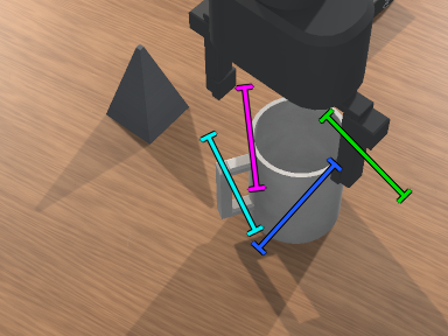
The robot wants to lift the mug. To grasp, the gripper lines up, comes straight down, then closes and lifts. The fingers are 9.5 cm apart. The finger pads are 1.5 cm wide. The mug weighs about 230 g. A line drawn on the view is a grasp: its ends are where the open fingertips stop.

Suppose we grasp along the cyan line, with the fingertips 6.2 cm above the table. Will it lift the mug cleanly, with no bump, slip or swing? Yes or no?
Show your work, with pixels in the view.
Open fingertips: (208, 136) and (255, 230)
Way in: clear.
The fingers overlap it by 2.4 cm from their tips.
Width at the pads: 1.2 cm
Once gripped, the pads press on it head-on.
Weight: about 230 g
Center of mass: (289, 177), 5.1 cm horizontally from the middle of where it's gripped
The pads can hold that.
Answer: Yes
